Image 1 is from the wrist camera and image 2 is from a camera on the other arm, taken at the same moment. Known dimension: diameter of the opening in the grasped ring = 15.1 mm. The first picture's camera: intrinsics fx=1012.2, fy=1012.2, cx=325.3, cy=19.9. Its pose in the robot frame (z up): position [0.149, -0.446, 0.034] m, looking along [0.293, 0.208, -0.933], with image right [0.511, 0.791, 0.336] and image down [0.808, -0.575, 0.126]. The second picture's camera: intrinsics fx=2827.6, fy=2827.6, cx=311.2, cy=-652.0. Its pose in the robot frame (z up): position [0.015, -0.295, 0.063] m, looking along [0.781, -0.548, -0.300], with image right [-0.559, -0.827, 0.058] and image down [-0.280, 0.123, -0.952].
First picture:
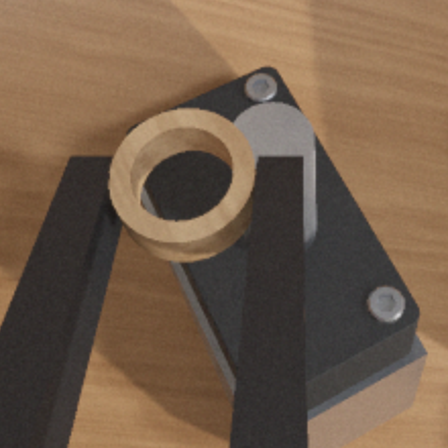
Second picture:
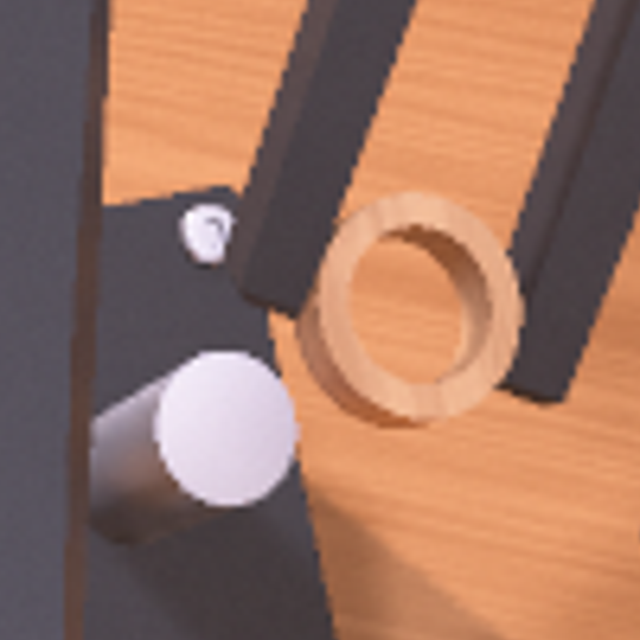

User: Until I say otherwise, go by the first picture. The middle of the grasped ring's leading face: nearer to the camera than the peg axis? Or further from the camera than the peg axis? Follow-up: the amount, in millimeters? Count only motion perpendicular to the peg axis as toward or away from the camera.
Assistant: nearer, 10.7 mm
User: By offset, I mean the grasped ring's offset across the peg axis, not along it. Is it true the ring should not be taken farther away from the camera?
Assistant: No
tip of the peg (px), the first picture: (271, 140)
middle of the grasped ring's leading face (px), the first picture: (189, 195)
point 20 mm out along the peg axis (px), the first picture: (265, 79)
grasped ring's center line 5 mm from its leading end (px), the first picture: (184, 181)
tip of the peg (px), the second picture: (227, 427)
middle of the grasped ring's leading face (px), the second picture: (392, 317)
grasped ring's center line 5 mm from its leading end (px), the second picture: (410, 308)
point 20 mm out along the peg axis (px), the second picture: (287, 397)
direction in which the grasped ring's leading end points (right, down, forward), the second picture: [-0.33, 0.45, 0.83]
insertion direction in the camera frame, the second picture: [-0.31, 0.46, 0.83]
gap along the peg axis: 8.1 mm
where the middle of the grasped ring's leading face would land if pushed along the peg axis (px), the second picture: (366, 330)
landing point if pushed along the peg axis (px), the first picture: (195, 216)
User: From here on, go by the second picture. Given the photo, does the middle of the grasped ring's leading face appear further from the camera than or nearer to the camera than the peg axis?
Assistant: further
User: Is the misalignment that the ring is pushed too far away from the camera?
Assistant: Yes
